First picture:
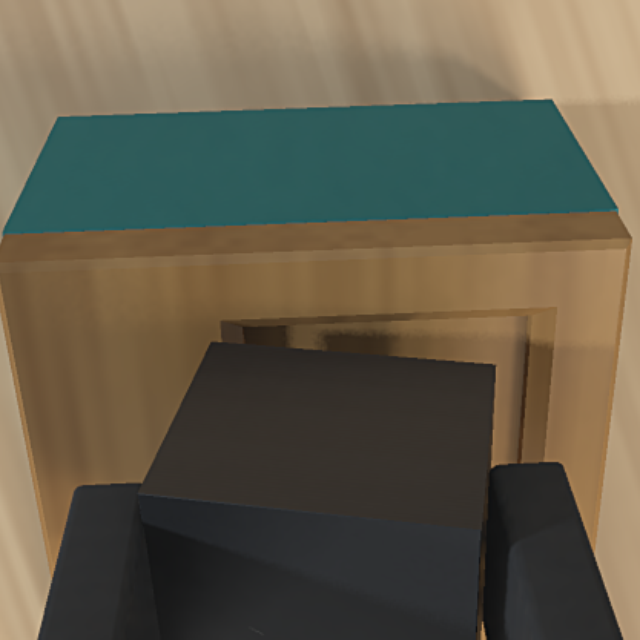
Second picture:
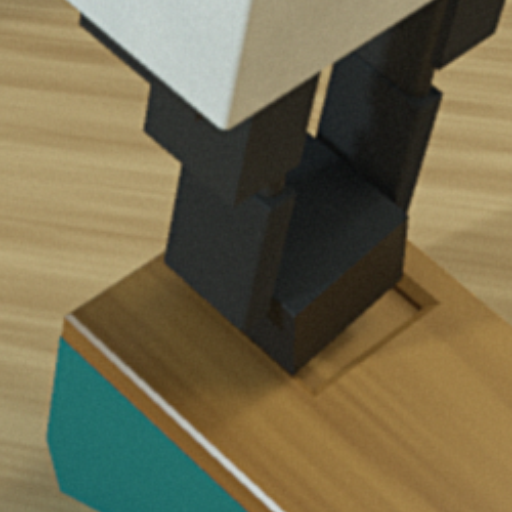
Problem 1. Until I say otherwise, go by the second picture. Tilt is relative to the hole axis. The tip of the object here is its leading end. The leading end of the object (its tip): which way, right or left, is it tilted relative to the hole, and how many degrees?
Right, 6°
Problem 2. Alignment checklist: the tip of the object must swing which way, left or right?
left
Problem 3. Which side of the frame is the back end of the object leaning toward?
Left
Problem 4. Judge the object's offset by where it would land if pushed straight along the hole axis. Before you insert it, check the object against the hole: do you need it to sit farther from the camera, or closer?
Farther
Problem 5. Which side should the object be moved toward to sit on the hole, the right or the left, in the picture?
right
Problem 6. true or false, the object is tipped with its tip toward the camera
false
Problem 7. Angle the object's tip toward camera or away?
toward
